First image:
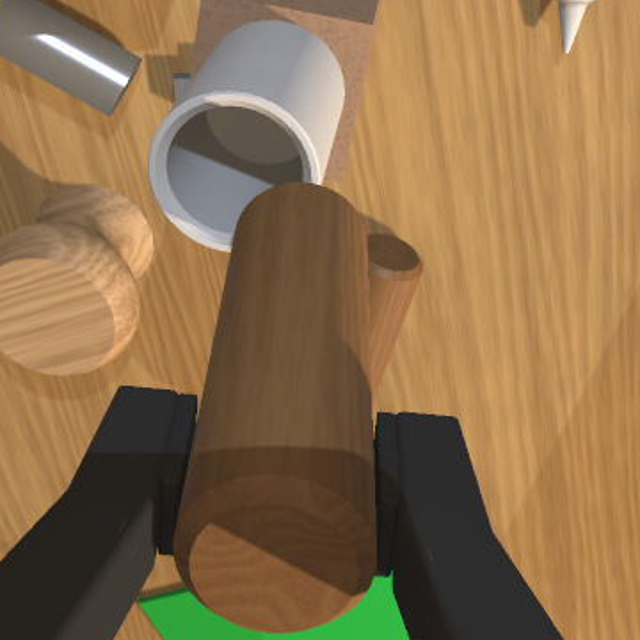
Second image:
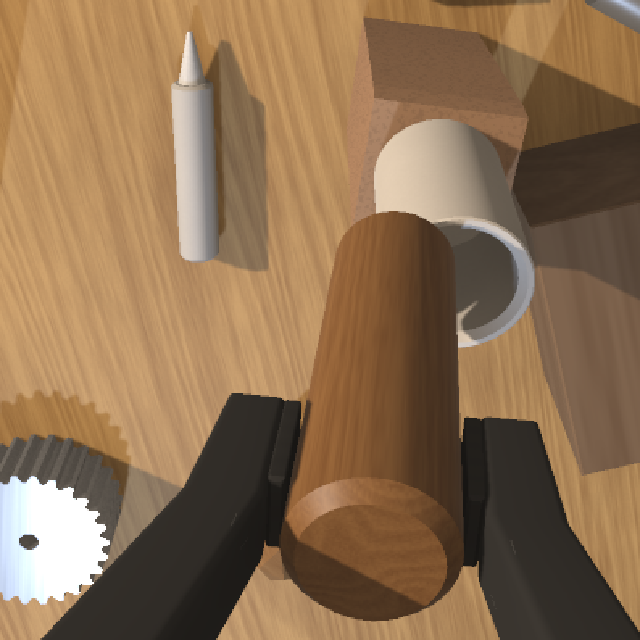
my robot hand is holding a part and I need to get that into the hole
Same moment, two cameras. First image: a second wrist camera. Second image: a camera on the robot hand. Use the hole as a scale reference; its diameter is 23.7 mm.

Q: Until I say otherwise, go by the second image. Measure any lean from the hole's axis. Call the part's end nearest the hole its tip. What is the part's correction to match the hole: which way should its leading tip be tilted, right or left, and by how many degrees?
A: Left, 5 degrees

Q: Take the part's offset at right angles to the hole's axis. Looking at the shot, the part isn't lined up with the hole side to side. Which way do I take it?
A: Right

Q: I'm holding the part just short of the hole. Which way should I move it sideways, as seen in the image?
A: Right.

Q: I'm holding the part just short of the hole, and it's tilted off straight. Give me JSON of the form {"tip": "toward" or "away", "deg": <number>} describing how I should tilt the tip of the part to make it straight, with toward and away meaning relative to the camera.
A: {"tip": "toward", "deg": 3}

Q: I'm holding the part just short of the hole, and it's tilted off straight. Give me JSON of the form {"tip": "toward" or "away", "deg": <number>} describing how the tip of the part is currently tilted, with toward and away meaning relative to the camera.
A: {"tip": "away", "deg": 3}

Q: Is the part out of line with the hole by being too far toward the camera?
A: Yes

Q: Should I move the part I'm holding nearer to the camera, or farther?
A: I should move it farther.
